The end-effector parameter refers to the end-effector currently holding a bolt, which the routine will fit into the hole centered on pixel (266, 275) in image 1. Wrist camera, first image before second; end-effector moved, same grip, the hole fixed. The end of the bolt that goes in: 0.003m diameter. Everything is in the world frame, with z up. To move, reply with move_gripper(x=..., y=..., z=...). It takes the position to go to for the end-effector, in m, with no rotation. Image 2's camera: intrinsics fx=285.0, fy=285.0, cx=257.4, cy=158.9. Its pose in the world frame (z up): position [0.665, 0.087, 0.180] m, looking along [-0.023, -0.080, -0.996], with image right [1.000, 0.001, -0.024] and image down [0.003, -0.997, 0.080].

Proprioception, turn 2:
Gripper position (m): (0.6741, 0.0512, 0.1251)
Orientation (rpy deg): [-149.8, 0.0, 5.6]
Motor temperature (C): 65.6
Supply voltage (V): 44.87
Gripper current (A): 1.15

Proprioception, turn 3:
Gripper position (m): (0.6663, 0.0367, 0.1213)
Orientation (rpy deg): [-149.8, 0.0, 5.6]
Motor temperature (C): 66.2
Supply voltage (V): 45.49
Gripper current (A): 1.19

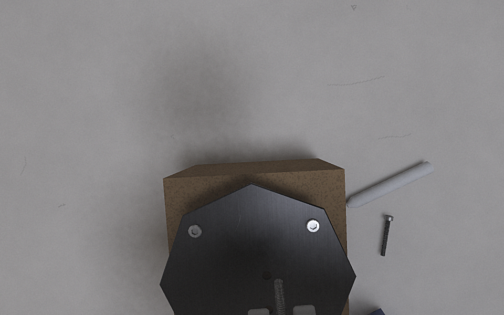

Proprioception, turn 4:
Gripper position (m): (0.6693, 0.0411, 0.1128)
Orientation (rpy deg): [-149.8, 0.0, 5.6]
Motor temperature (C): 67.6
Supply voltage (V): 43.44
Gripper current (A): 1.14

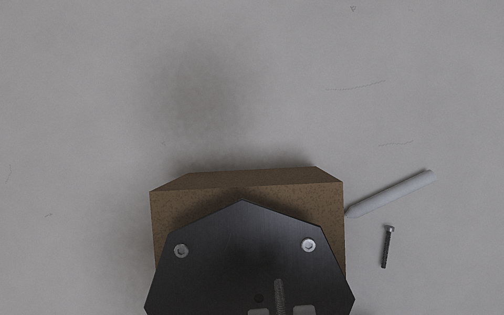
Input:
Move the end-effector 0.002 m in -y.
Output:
move_gripper(x=0.6693, y=0.0391, z=0.1128)
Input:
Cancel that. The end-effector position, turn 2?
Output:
(0.6741, 0.0512, 0.1251)
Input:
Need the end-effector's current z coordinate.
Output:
0.1128
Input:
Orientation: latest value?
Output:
[-149.8, 0.0, 5.6]
